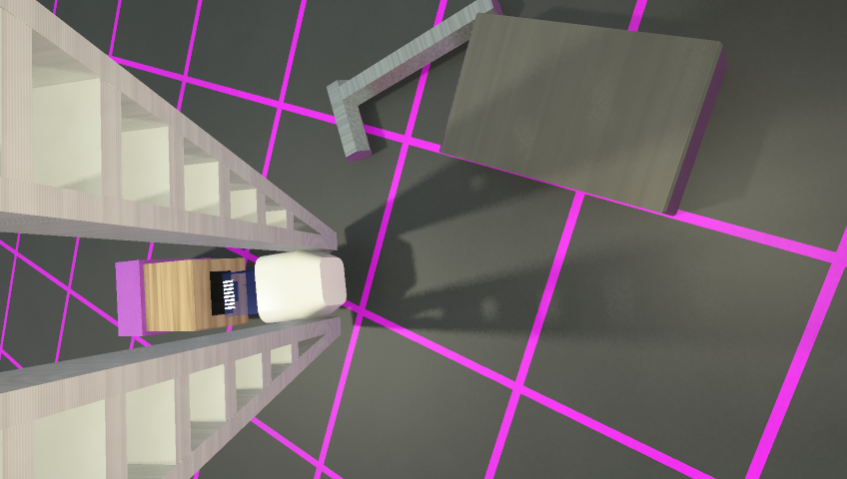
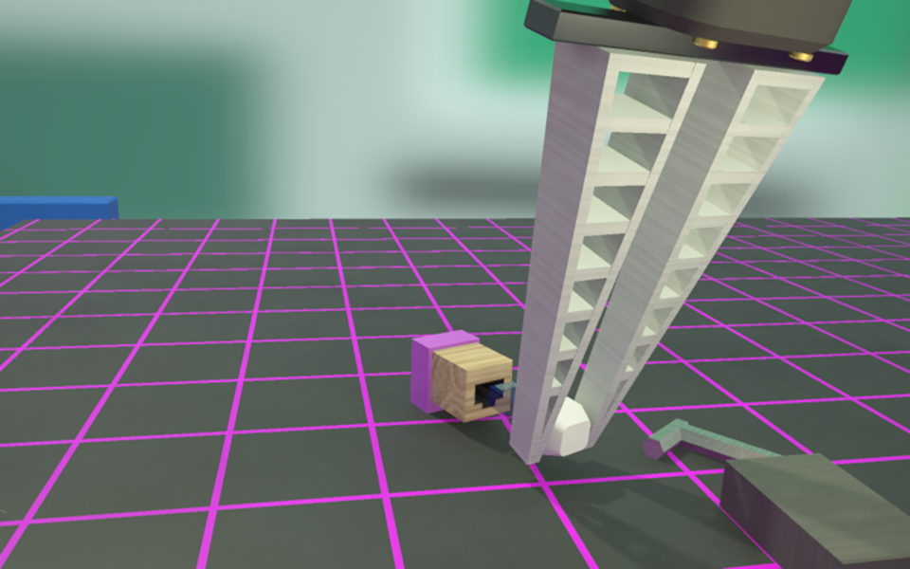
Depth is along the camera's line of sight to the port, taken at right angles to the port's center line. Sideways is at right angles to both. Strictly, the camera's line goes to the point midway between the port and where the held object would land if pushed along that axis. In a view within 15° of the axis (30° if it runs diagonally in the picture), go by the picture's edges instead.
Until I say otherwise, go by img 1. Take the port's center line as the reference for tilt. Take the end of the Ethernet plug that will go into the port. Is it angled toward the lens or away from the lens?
Toward the lens
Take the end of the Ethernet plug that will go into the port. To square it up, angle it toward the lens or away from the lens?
Away from the lens
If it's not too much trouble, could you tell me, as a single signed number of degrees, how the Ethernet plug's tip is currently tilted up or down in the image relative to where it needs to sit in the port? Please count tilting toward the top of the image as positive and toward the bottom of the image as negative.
-4°
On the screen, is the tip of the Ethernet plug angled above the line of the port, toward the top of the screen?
No
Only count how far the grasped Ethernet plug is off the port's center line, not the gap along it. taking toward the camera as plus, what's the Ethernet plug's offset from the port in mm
+2.7 mm
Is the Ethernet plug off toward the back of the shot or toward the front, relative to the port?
Toward the front
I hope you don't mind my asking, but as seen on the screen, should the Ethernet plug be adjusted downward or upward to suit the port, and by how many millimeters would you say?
Upward, 0.8 mm
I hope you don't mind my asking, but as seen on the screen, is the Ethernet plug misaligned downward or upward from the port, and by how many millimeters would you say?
Downward, 0.8 mm
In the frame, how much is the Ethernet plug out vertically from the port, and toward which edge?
0.8 mm, toward the bottom edge
